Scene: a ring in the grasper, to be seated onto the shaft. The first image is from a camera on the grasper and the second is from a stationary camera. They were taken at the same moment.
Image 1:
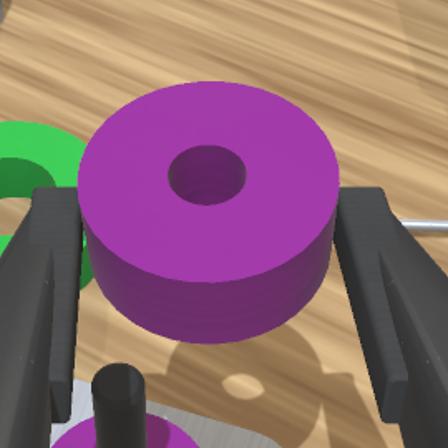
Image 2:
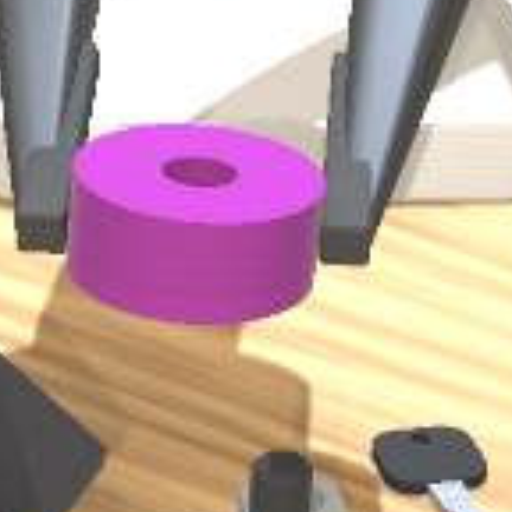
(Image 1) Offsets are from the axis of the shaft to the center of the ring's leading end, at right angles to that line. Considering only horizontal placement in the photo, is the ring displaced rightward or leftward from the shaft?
It's displaced rightward.
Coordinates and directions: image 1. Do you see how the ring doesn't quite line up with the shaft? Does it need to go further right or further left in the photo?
It needs to go further left.
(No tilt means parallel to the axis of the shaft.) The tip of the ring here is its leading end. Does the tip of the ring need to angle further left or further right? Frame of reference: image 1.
Further left
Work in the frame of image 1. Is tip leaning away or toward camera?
away
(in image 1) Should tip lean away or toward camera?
toward
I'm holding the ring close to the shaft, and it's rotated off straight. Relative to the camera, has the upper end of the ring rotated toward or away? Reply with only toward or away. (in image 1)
toward
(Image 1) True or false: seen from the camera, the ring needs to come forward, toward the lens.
True
